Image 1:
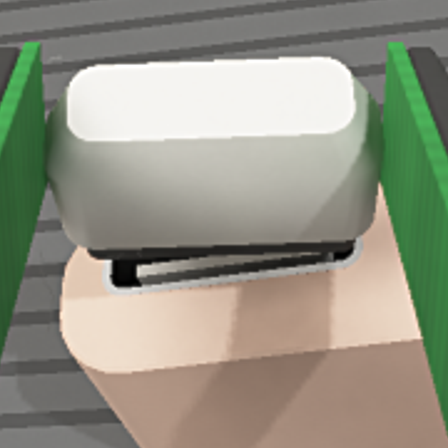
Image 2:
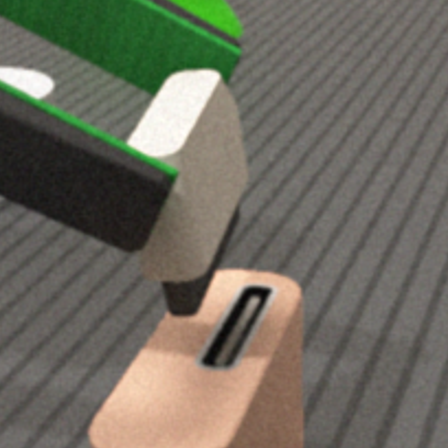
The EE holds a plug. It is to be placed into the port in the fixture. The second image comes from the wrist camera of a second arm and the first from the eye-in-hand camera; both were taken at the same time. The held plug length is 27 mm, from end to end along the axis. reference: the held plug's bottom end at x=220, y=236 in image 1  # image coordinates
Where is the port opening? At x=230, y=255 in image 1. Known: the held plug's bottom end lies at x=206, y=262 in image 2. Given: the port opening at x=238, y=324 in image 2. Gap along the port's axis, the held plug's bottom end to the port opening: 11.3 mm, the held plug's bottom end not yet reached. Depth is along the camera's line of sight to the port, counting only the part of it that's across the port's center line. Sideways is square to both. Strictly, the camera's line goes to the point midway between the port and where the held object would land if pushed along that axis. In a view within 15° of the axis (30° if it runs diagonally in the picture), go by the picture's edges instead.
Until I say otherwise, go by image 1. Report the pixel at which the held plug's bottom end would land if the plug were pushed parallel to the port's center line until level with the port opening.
x=243, y=287
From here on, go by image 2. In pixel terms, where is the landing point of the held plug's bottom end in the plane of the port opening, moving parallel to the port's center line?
x=210, y=325
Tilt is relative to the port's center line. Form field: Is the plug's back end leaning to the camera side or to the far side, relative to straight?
The back end leans 9° to the camera side.
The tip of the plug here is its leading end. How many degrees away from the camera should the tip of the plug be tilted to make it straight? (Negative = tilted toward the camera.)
-9°
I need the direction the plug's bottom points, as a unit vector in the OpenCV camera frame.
[0.13, 0.76, 0.63]
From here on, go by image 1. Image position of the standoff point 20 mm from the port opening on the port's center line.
x=187, y=159
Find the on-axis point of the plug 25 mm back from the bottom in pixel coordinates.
x=210, y=108
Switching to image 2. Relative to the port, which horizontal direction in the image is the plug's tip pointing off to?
Right
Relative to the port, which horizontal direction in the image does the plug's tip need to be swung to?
Left
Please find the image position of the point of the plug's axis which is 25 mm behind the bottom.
x=176, y=120
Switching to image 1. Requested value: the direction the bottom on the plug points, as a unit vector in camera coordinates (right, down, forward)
[0.04, 0.55, 0.83]
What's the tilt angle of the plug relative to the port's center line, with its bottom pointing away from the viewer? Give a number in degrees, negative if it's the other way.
8
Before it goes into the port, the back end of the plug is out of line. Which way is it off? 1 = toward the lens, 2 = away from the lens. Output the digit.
1
